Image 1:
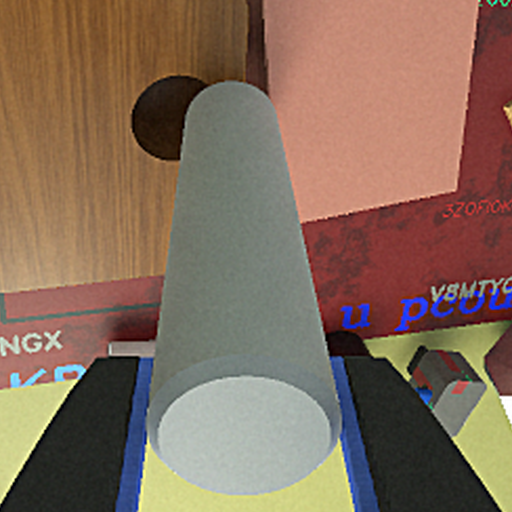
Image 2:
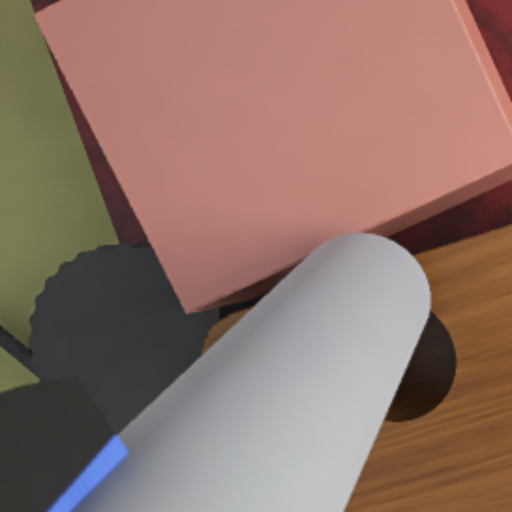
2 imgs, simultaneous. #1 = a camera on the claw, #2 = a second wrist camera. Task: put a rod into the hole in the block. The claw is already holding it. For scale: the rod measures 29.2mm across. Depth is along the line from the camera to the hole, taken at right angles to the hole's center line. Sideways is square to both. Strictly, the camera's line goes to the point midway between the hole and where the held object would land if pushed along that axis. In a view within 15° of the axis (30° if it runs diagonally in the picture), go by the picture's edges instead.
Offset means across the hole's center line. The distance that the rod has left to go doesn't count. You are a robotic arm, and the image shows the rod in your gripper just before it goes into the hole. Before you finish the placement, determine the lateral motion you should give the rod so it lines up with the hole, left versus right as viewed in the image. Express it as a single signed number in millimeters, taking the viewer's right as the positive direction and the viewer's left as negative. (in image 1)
-15 mm

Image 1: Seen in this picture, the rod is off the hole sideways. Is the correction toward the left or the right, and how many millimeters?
Toward the left, 15 mm

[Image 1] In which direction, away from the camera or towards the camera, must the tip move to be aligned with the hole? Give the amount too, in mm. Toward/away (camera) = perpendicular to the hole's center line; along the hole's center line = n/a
Towards, 8 mm

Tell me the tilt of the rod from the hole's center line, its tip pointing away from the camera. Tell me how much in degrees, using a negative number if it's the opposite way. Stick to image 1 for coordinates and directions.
6

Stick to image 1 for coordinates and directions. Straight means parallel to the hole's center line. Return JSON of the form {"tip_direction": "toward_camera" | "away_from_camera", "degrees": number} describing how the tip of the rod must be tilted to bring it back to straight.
{"tip_direction": "toward_camera", "degrees": 6}

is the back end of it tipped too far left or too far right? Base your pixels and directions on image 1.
left

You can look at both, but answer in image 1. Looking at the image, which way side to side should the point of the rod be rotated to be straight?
Left
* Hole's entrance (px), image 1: (177, 119)
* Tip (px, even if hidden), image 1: (231, 122)
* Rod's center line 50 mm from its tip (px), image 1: (234, 205)
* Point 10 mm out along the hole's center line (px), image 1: (183, 132)
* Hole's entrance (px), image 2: (393, 360)
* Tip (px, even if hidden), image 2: (366, 293)
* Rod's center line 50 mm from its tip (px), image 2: (302, 385)
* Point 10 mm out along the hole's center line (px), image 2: (381, 368)
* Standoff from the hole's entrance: 4 mm
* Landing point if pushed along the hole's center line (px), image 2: (371, 292)
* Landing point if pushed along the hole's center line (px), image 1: (228, 118)
